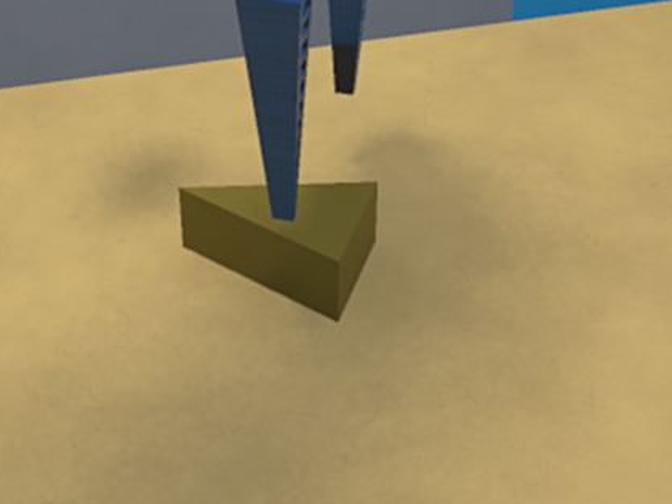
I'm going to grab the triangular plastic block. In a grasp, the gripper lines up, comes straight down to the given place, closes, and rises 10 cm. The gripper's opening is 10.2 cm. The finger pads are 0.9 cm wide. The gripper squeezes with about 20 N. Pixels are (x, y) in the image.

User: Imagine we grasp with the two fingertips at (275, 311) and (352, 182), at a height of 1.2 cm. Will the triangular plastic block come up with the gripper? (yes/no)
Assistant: yes
